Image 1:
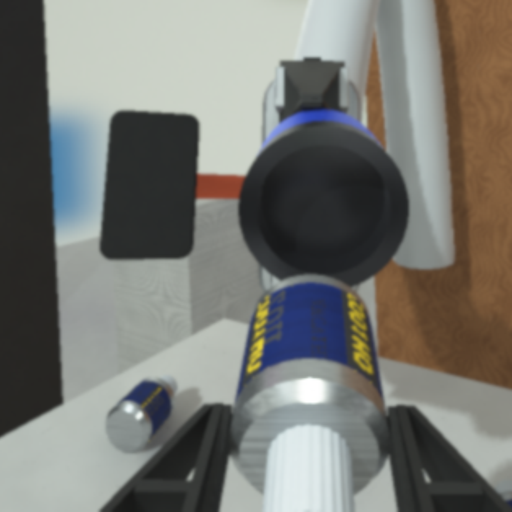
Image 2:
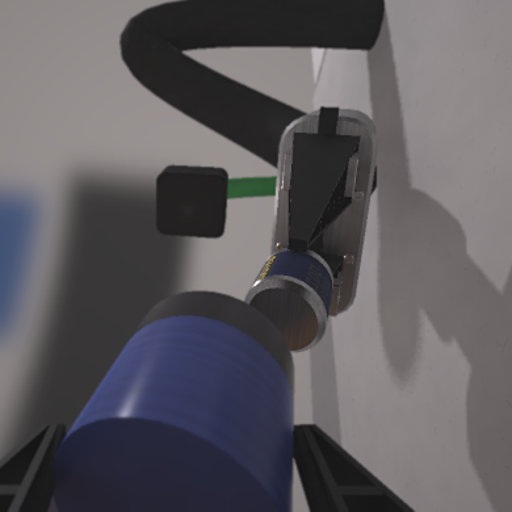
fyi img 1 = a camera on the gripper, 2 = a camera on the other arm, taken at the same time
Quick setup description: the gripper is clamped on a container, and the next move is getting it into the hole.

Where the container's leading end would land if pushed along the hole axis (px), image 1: (310, 276)
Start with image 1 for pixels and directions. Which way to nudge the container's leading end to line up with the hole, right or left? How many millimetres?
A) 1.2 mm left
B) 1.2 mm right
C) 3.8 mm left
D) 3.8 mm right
D
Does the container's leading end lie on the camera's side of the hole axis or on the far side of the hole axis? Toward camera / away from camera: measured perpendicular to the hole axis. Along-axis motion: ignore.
Far side
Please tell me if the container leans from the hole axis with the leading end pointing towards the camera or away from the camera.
Towards
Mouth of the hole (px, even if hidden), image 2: (211, 363)
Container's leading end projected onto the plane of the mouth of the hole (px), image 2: (278, 366)
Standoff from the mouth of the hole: 21.2 mm
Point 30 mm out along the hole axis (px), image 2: (229, 304)
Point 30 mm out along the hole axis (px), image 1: (327, 260)
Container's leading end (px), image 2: (281, 319)
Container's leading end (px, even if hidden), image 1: (310, 320)
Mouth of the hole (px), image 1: (323, 210)
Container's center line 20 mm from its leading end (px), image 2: (293, 289)
